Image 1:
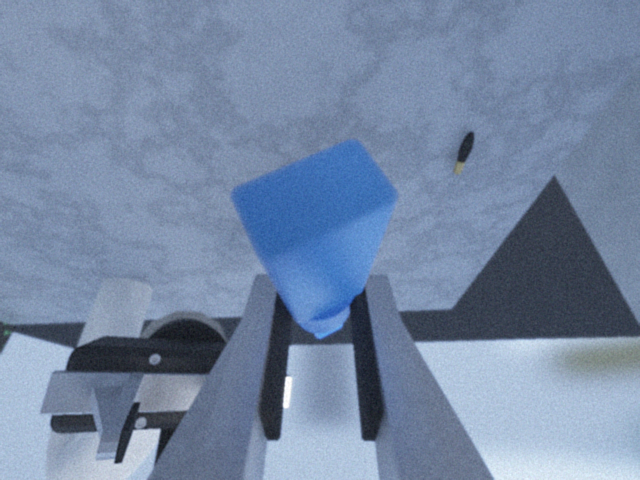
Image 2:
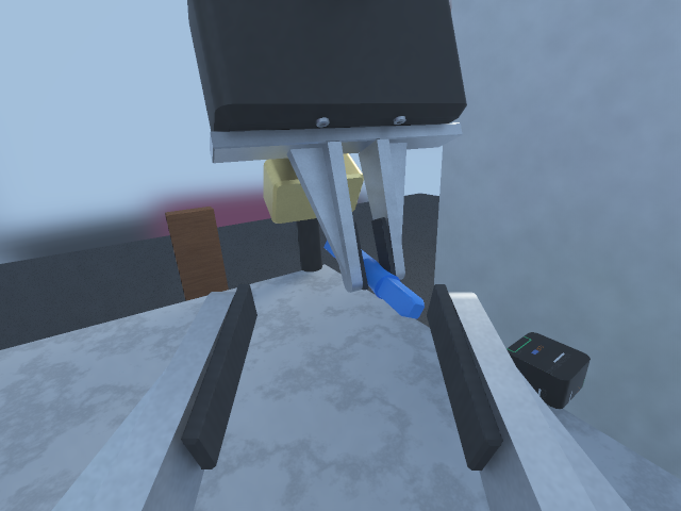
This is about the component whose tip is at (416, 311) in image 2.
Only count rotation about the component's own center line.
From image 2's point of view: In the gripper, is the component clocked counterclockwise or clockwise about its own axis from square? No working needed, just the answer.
clockwise
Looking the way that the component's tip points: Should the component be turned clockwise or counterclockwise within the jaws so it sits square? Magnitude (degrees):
clockwise, 27.2°
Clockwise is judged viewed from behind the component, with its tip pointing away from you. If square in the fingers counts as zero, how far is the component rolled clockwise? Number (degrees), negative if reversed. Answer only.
-27.2
